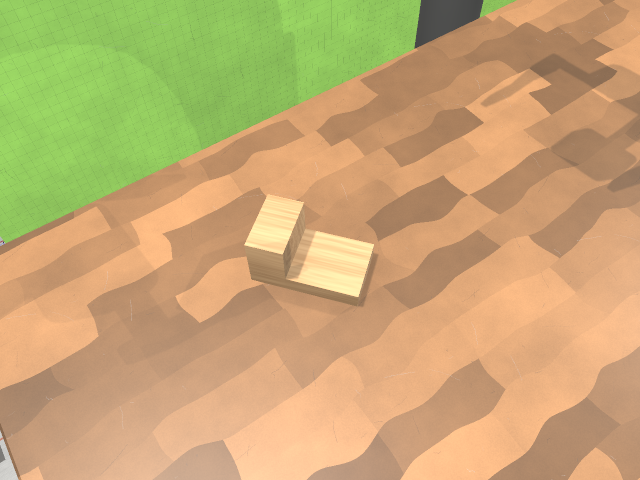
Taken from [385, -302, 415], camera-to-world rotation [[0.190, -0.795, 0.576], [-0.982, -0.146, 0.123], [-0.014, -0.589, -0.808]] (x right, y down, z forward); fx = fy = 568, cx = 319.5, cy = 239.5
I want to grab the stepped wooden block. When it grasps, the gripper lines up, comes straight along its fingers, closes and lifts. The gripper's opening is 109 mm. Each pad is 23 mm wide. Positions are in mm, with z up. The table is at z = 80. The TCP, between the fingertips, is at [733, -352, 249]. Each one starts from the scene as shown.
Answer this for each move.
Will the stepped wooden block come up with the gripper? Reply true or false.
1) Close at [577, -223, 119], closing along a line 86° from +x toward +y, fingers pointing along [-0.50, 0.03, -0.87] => true
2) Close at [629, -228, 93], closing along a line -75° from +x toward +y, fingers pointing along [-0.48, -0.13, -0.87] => false
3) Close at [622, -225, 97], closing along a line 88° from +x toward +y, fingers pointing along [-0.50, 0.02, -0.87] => true
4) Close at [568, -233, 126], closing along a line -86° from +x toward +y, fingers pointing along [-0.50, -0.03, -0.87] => false
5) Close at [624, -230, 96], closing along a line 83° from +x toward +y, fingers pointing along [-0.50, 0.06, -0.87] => true
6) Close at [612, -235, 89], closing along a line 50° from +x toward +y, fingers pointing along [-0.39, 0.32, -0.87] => false
